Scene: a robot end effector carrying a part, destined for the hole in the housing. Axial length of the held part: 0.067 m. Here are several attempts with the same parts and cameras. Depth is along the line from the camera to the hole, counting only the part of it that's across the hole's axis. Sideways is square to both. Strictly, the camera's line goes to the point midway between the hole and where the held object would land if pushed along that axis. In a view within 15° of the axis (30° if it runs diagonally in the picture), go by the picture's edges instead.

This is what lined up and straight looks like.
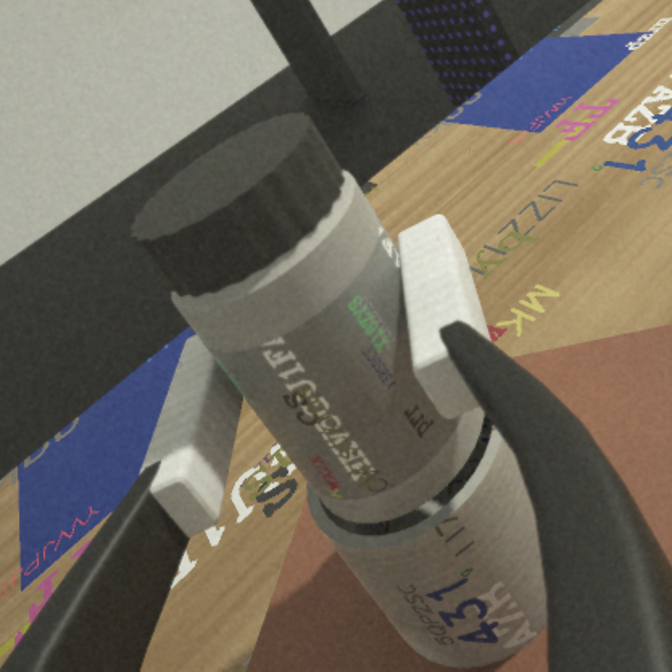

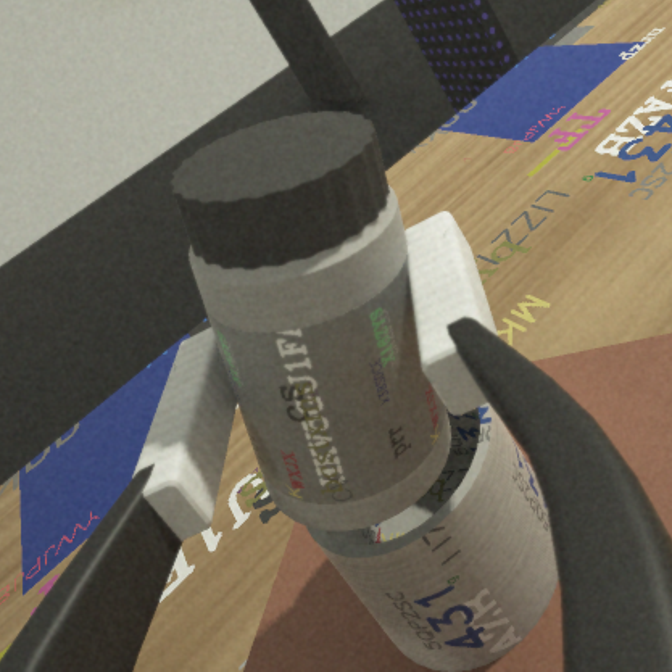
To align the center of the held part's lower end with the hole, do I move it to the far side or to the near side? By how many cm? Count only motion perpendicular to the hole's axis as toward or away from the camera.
0.12 cm to the far side

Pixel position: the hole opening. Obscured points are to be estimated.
(392, 449)

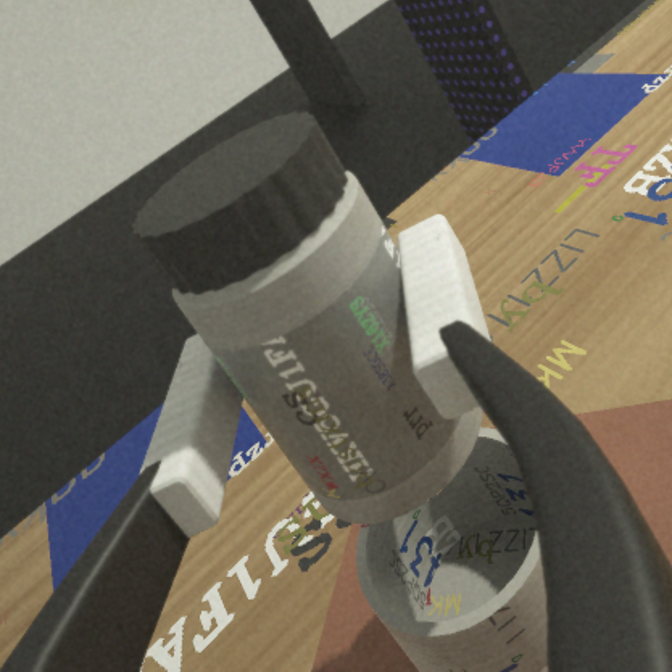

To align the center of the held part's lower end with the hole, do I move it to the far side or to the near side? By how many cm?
0.03 cm to the near side

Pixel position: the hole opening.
(449, 518)

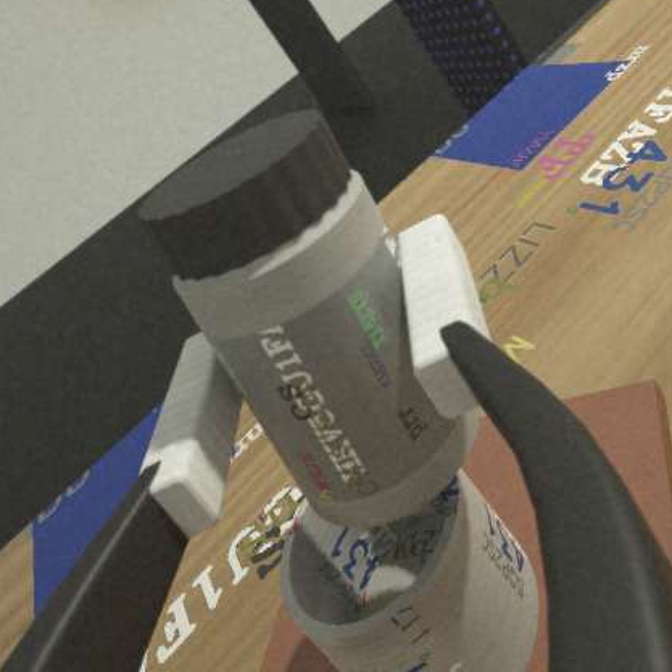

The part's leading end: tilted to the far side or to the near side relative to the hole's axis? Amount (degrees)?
0°

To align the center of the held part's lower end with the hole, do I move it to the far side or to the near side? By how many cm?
1.06 cm to the far side

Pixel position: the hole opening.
(367, 521)

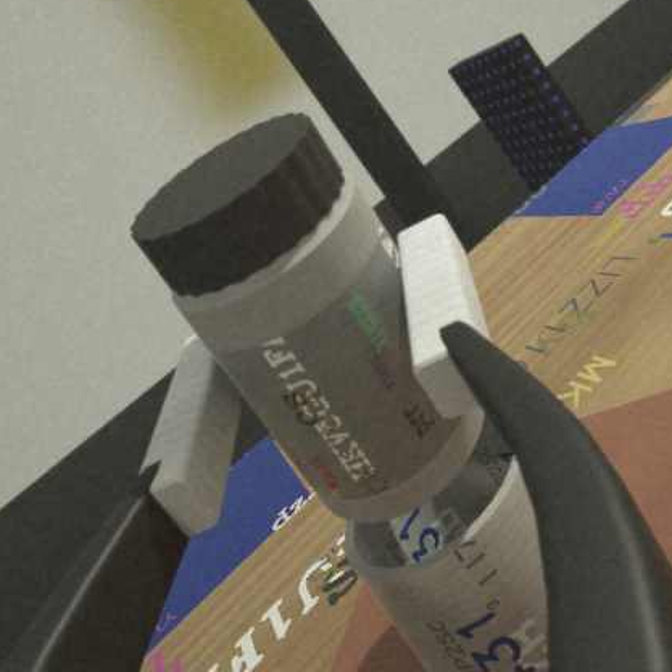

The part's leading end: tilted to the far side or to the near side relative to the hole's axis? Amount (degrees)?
14° to the far side

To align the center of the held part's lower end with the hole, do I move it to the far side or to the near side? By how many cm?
0.38 cm to the far side

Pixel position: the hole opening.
(432, 479)

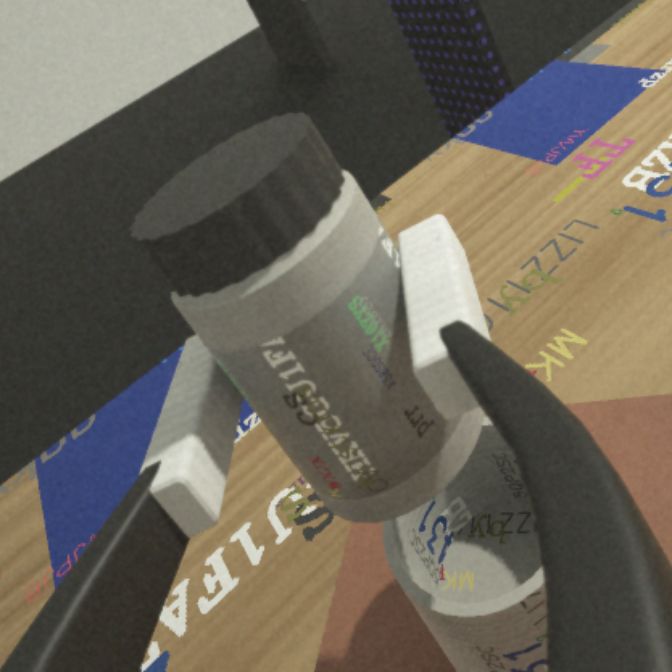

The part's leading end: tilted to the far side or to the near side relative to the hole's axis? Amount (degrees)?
5° to the near side

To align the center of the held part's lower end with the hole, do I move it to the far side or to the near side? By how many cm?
0.17 cm to the far side

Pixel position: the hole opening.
(475, 504)

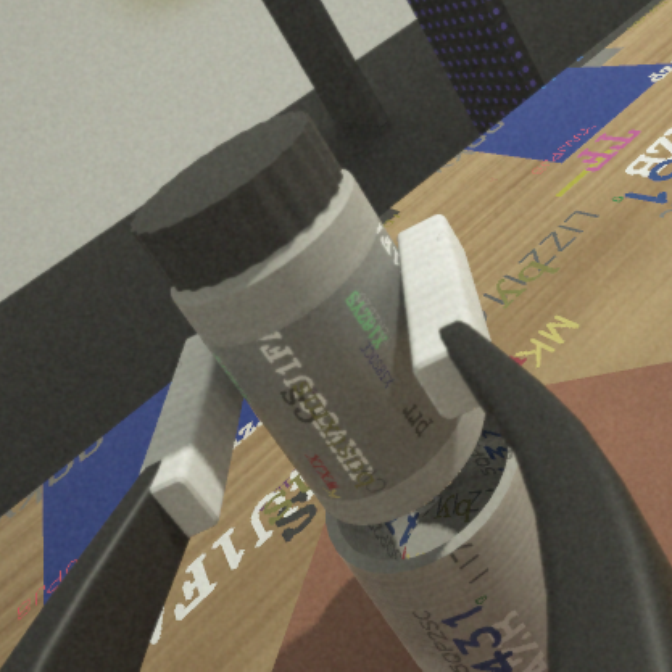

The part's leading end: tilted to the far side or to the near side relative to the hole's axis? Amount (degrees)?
1° to the far side

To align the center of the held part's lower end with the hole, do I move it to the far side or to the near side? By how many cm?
0.23 cm to the far side

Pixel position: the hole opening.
(419, 464)

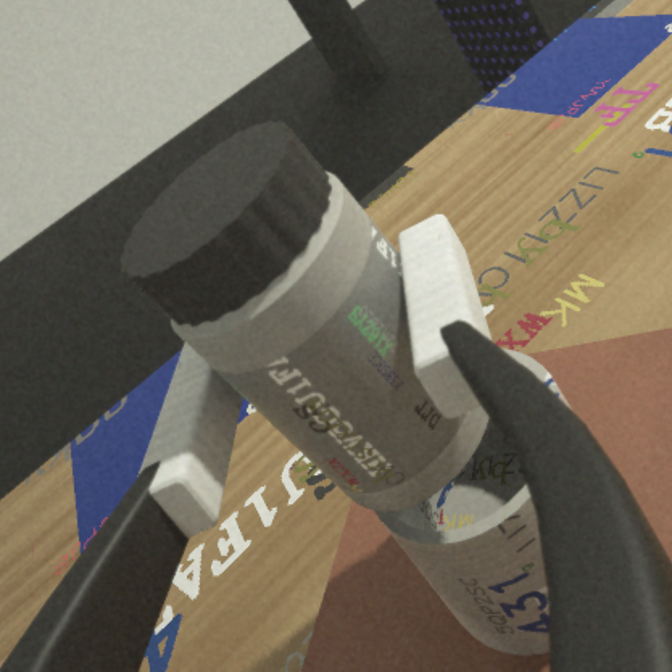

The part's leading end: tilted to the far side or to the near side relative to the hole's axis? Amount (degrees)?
3° to the far side

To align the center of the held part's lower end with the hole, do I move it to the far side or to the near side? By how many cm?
0.32 cm to the near side

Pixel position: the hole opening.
(459, 434)
